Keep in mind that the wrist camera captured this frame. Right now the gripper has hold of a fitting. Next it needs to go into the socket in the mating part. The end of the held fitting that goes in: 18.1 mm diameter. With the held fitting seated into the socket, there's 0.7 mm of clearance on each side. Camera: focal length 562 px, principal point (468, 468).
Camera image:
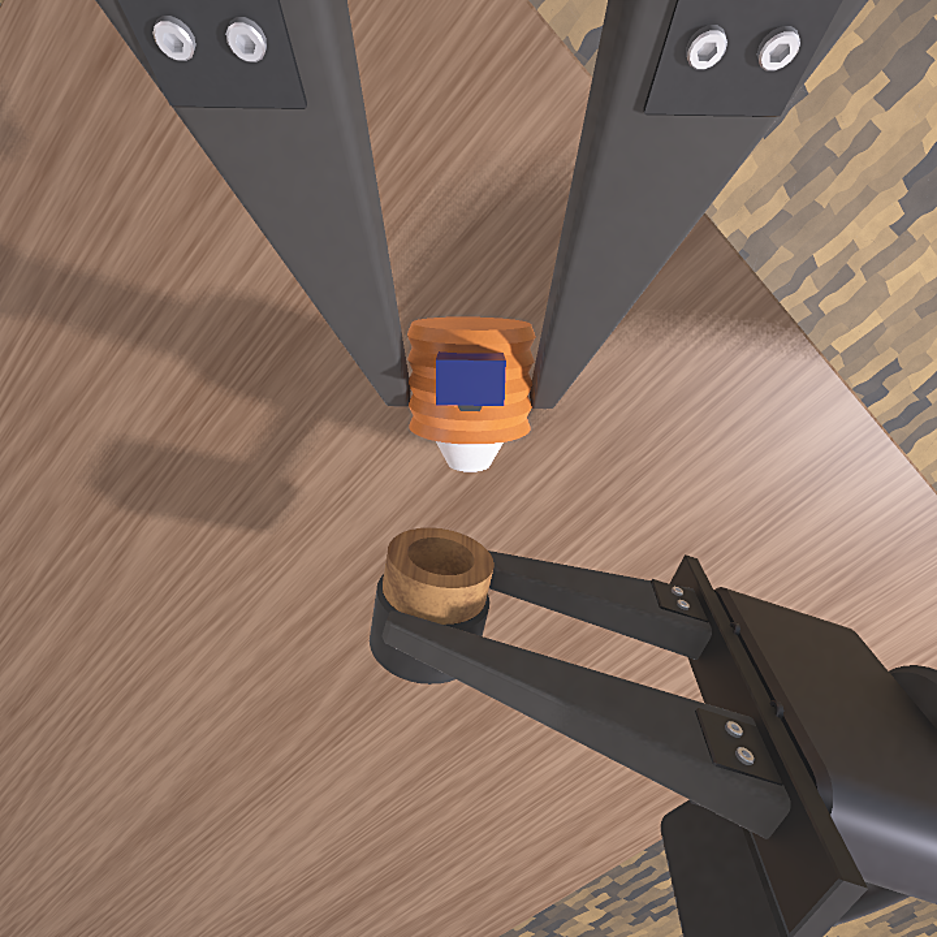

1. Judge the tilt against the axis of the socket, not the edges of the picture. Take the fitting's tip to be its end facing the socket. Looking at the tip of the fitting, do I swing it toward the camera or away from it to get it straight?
Away
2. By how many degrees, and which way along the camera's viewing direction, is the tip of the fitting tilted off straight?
2.1° toward the camera
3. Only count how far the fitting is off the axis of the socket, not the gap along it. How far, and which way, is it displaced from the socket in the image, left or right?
2.7 mm right
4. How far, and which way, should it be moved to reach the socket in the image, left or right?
2.7 mm left
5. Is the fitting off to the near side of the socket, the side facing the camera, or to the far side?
far
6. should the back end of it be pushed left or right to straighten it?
right
